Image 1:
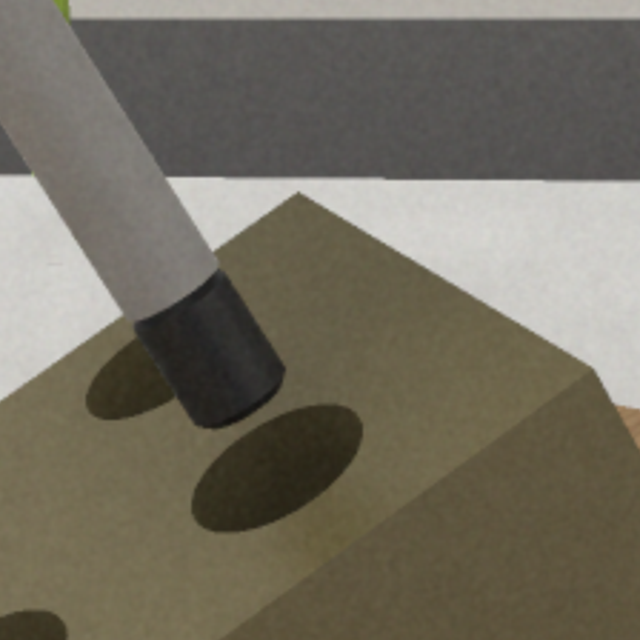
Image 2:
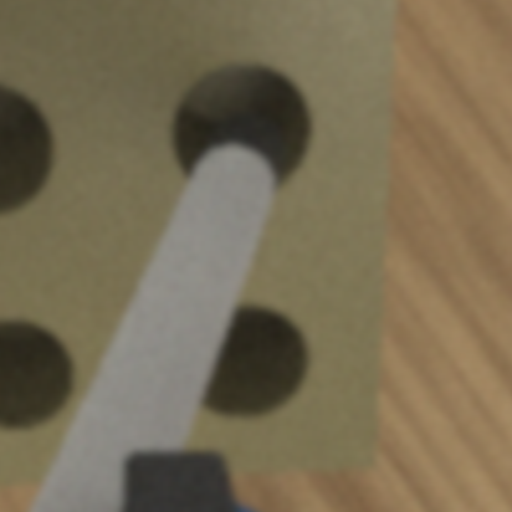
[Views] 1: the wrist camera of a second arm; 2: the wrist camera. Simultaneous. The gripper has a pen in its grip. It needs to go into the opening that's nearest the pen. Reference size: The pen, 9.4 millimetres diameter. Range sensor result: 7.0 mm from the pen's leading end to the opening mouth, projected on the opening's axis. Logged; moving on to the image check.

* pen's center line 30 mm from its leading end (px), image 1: (61, 116)
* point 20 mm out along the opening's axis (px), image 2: (249, 196)
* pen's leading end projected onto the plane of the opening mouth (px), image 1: (283, 465)
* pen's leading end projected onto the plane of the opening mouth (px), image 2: (246, 128)
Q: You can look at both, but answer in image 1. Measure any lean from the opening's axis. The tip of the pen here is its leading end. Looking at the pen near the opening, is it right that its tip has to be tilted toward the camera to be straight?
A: No
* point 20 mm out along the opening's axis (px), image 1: (165, 289)
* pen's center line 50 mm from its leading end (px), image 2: (169, 338)
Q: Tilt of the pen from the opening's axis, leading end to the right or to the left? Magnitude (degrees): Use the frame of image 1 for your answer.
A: right, 1°
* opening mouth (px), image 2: (241, 133)
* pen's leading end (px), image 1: (245, 404)
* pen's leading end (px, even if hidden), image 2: (248, 149)
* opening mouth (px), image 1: (276, 467)
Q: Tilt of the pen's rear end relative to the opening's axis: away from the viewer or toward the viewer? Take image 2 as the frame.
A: toward
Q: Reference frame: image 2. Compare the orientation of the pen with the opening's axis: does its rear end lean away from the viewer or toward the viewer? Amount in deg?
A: toward, 2°
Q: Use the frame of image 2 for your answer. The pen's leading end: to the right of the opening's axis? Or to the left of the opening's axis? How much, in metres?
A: right, 0.0006 m
